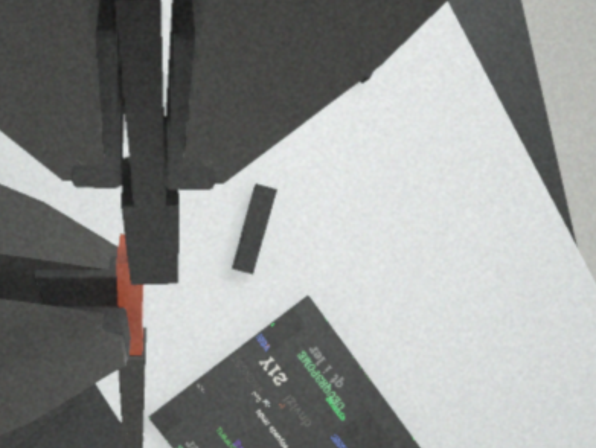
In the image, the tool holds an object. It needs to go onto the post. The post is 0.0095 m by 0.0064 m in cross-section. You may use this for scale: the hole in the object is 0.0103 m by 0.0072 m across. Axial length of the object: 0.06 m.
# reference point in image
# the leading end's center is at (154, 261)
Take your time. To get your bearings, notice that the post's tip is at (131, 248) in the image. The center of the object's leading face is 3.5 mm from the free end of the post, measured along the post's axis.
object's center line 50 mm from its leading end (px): (142, 47)
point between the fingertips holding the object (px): (143, 158)
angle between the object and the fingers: 4°
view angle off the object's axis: 39°
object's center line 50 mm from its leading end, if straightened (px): (164, 46)
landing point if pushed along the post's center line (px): (154, 270)
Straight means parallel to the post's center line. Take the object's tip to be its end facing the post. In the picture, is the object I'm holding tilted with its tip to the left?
No
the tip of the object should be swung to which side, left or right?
left
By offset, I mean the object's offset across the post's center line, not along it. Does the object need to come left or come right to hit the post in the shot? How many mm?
Left, 5.5 mm
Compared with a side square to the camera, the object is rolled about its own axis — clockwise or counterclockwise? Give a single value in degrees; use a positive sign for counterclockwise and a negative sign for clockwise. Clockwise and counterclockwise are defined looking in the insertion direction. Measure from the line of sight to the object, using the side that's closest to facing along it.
-2
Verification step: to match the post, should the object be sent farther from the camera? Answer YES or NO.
YES
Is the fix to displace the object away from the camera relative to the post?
Yes
